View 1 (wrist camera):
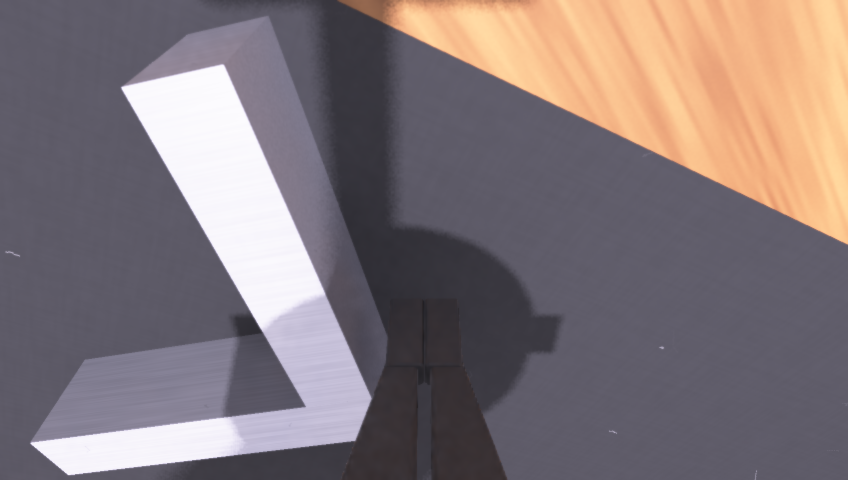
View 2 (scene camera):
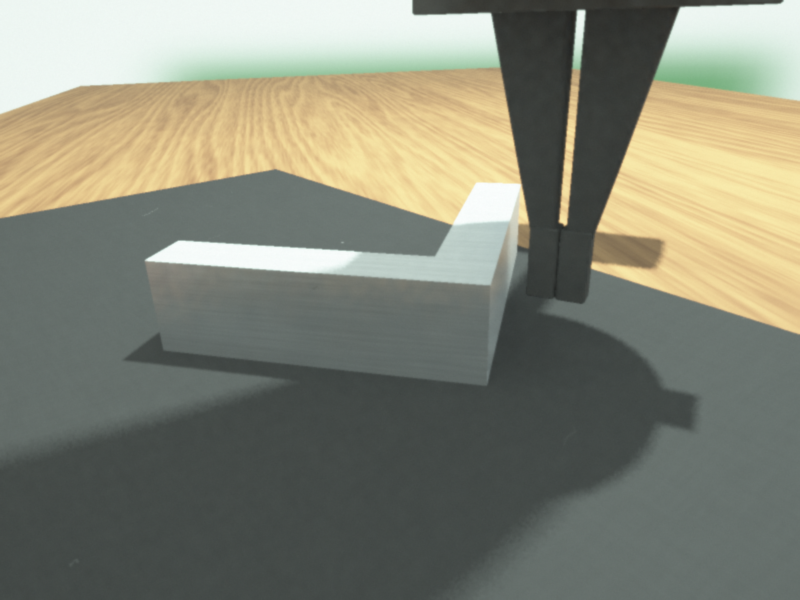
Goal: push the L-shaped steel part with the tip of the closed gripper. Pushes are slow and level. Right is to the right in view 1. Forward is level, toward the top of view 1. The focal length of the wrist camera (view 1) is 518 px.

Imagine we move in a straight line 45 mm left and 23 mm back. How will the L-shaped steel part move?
It slides, and turns clockwise by about 15° (seen from above).
